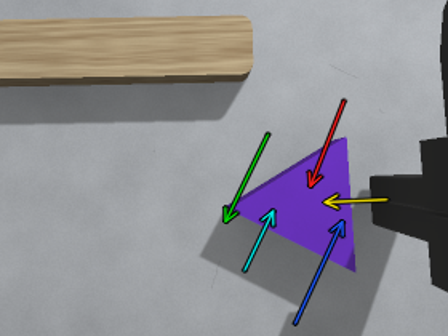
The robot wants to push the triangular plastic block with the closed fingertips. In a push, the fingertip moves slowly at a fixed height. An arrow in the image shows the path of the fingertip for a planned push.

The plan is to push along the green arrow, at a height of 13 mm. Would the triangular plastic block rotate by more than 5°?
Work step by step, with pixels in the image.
The push goes from (268, 134) to (225, 221).
In the image, it goes mostly down.
The center of mass is at (305, 204).
The push's line passes left of the center of mass.
Pushing down, left of the center of mass, turns it counterclockwise.
Answer: Yes.
